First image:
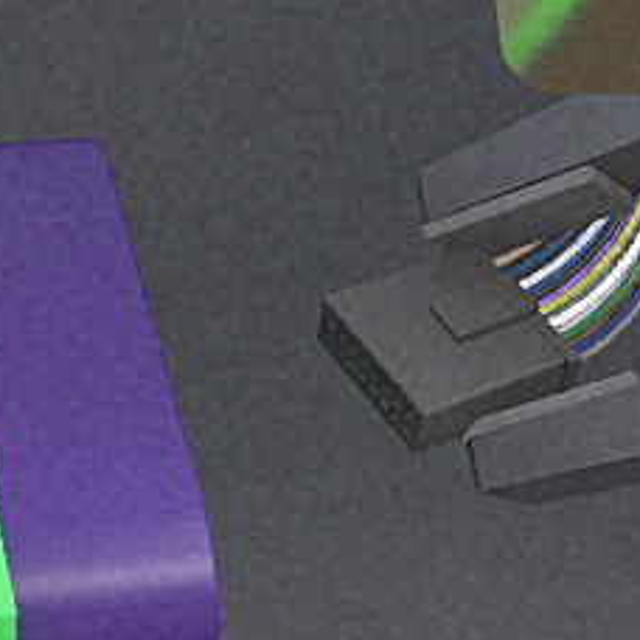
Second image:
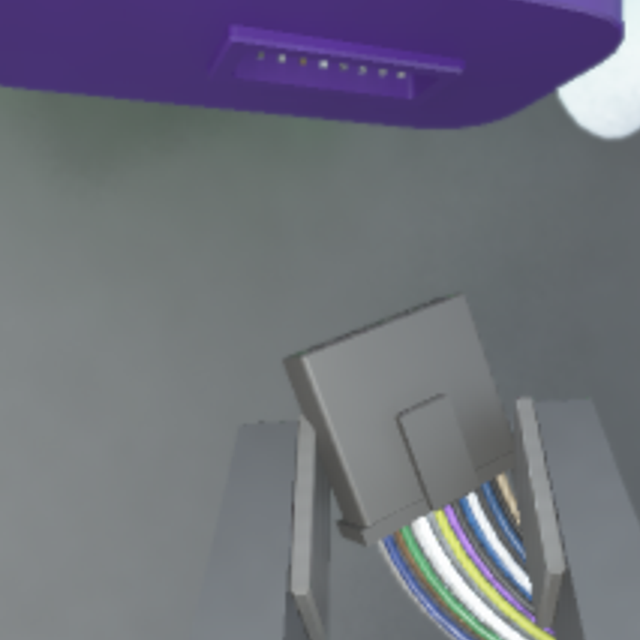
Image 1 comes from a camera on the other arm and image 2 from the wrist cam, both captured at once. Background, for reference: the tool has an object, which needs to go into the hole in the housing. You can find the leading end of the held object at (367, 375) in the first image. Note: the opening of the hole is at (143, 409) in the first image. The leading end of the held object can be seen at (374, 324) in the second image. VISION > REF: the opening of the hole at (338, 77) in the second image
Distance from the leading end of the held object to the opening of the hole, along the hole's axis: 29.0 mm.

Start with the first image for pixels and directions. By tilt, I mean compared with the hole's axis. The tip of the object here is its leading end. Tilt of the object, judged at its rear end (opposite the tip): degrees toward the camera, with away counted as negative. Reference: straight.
-12°
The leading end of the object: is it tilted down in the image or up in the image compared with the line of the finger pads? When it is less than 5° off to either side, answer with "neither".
down
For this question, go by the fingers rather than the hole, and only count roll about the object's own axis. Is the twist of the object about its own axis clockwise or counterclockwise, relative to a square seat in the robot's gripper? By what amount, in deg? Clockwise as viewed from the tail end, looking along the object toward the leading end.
clockwise, 28°
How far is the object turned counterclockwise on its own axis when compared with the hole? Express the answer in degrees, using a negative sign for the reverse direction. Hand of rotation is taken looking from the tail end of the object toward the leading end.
-1
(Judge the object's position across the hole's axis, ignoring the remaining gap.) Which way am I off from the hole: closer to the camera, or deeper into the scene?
Deeper into the scene.
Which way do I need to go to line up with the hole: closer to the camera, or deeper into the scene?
Closer to the camera.
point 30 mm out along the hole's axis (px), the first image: (384, 386)
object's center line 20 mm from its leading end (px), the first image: (499, 326)
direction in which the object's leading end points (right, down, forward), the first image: [-0.86, 0.36, -0.38]
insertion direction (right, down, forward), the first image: [-0.97, 0.12, -0.21]
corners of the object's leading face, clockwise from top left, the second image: (279, 359), (437, 298), (466, 290), (300, 355)
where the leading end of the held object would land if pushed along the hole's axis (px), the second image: (360, 84)
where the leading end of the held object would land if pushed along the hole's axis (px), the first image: (137, 397)
